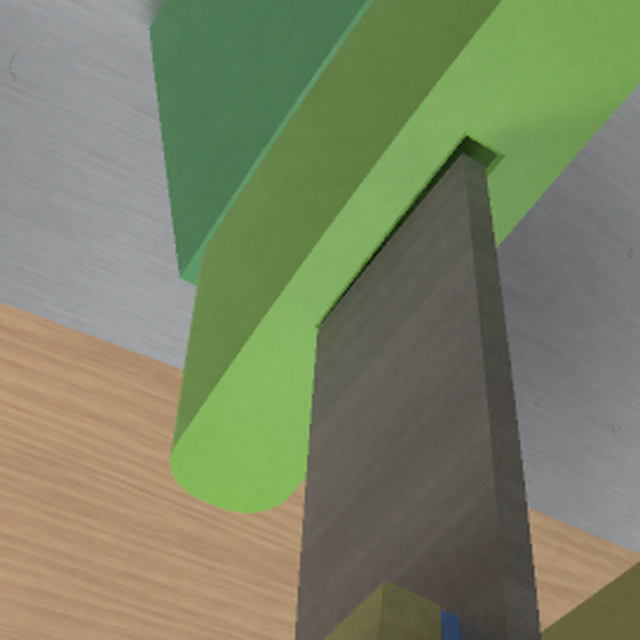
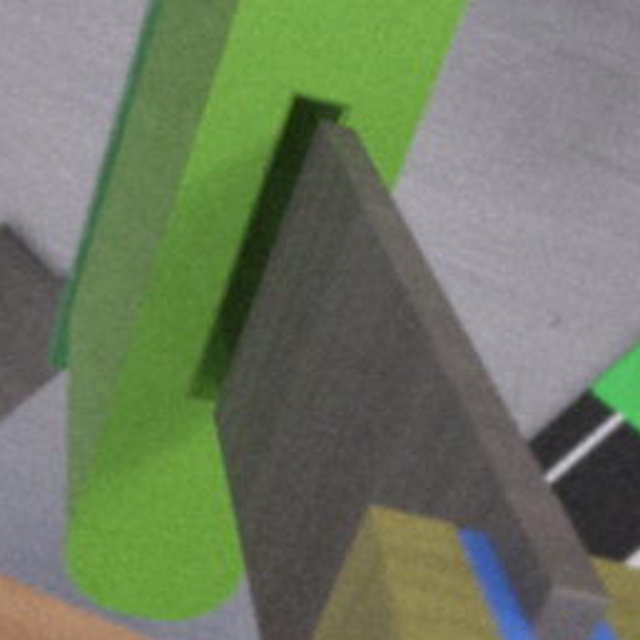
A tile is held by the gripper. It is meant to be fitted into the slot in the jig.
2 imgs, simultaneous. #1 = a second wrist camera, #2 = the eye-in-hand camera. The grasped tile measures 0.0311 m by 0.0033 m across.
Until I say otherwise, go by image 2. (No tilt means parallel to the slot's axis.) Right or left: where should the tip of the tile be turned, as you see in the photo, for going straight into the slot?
right
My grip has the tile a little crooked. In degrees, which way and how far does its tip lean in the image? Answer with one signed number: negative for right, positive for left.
2°
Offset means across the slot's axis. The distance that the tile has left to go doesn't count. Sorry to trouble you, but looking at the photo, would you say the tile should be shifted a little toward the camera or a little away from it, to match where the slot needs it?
toward
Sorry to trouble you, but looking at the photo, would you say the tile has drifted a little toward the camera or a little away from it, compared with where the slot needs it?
away
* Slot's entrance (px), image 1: [405, 243]
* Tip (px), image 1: [397, 250]
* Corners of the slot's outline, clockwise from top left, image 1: [466, 137], [498, 156], [350, 340], [320, 325]
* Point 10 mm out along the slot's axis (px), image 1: [409, 287]
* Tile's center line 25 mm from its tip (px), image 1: [397, 377]
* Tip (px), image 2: [280, 276]
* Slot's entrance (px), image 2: [263, 262]
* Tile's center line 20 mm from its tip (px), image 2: [312, 372]
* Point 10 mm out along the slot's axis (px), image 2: [274, 308]
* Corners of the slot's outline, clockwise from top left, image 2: [295, 98], [344, 110], [235, 410], [190, 399]
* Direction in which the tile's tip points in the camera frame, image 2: [0.01, -0.47, 0.88]
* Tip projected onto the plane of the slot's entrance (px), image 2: [277, 264]
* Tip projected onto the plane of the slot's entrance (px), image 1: [396, 239]
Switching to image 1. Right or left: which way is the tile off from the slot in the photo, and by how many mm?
Left, 1 mm
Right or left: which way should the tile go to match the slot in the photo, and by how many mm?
Right, 1 mm
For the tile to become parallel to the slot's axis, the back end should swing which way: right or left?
Right
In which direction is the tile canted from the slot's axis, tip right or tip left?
Right
